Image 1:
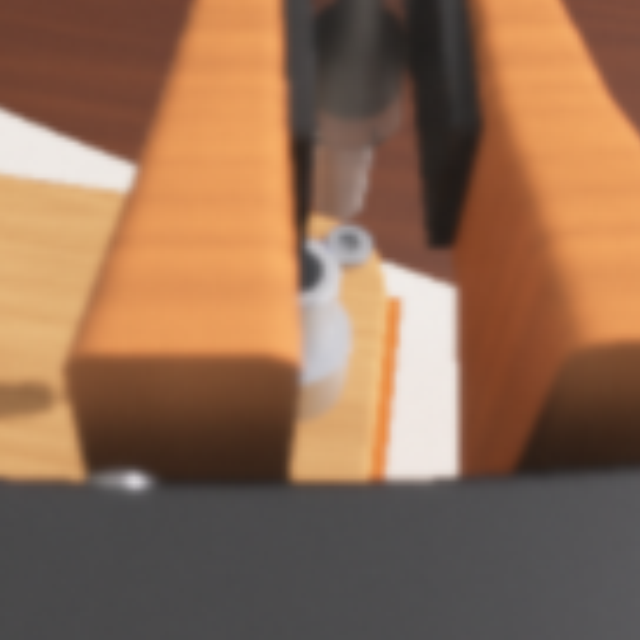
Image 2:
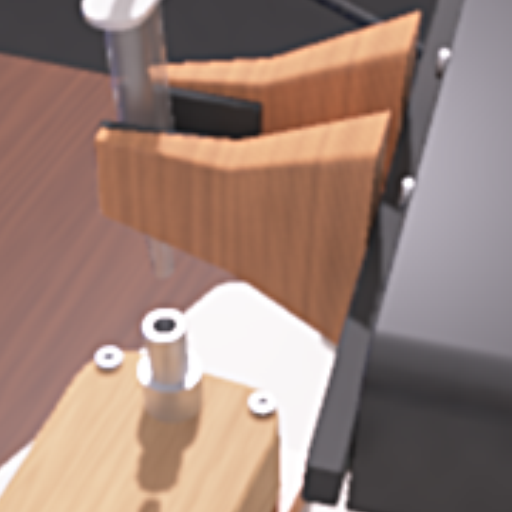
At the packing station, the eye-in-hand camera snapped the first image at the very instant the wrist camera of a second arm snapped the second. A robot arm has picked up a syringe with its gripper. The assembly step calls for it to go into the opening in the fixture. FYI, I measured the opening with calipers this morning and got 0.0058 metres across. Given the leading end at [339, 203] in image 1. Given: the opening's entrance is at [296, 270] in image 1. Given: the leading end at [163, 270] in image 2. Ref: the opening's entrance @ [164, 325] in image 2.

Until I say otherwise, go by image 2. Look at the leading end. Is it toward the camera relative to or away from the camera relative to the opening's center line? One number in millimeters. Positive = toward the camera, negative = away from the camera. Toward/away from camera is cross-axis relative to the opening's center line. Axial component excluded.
-3.5

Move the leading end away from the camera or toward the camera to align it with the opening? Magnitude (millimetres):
toward, 3.5 mm
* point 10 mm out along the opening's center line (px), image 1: [300, 217]
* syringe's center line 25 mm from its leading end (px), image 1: [356, 38]
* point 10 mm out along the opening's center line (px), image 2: [160, 290]
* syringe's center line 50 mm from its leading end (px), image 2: [137, 56]
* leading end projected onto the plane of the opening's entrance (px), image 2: [168, 312]
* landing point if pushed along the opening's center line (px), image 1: [332, 266]
